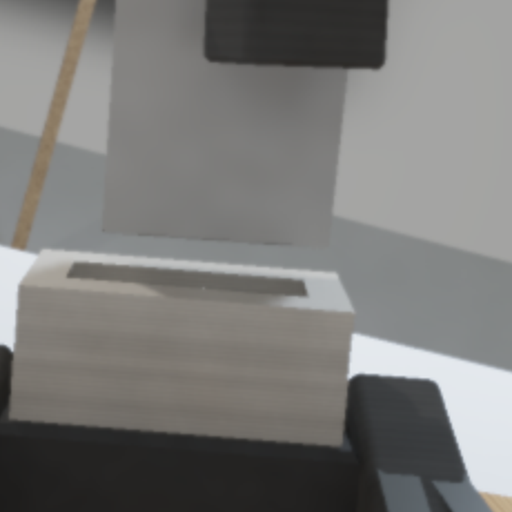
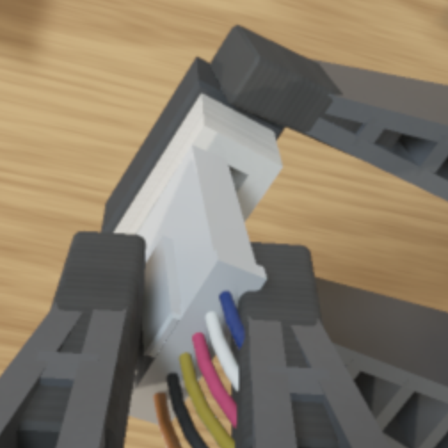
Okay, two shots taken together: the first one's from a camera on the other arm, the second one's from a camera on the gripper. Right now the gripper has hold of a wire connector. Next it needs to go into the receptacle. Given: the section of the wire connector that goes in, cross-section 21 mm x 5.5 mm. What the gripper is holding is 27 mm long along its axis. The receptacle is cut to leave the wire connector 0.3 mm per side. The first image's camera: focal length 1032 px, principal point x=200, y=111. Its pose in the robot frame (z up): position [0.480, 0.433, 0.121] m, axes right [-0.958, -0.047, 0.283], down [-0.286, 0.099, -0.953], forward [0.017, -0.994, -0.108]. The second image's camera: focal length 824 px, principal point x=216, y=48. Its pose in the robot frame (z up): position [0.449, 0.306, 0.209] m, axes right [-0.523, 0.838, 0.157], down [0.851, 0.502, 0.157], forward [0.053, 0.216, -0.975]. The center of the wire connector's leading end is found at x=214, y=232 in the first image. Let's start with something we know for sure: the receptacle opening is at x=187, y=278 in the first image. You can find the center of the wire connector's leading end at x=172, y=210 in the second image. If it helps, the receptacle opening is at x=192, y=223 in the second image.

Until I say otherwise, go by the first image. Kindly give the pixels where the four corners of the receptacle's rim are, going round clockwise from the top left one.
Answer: x=74, y=260, x=303, y=279, x=309, y=297, x=65, y=277
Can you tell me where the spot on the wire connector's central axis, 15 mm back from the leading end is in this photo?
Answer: x=227, y=76
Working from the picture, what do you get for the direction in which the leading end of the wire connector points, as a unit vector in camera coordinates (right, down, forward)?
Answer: [-0.08, 0.98, 0.20]
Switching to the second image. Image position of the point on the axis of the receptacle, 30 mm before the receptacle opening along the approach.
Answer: x=196, y=366
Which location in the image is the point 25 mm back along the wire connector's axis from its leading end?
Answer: x=190, y=334
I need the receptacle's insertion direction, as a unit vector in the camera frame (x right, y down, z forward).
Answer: [-0.04, -0.33, 0.94]
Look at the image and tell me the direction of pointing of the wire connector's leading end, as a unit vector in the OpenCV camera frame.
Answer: [-0.13, -0.37, 0.92]
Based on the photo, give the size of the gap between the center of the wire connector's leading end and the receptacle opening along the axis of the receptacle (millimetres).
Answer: 3 mm
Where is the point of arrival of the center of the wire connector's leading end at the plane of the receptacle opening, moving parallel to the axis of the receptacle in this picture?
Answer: x=172, y=198
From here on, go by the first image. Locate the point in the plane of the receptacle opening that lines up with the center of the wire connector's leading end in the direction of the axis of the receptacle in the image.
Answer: x=211, y=267
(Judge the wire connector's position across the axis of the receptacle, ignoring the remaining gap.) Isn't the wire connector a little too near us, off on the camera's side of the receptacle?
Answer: No
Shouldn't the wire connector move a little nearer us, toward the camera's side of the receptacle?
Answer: Yes
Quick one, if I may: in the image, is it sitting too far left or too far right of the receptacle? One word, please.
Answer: right
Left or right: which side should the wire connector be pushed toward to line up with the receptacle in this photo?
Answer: left
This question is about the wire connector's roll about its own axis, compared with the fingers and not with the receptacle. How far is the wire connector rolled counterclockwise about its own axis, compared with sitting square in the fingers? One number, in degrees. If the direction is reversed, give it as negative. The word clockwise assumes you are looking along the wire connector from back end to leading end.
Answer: -25
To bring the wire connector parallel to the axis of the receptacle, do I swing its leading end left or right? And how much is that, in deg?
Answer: 0°
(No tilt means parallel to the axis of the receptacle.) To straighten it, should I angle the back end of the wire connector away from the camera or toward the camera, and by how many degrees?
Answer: Away from the camera, 6 degrees
